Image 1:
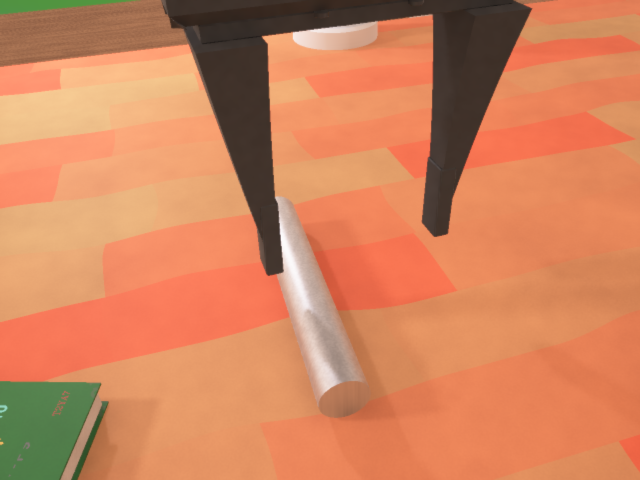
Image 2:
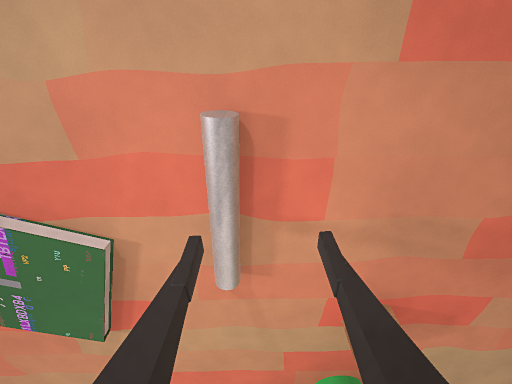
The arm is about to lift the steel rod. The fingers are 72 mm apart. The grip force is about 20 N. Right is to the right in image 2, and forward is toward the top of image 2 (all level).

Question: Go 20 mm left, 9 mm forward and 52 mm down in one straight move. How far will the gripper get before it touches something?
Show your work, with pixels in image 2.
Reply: Path of the gripper's tip: (260, 241) to (233, 188)
Height above the table: 33 mm to -18 mm
After 37 mm, a finger hits the table at (181, 198).
Answer: About 37 mm
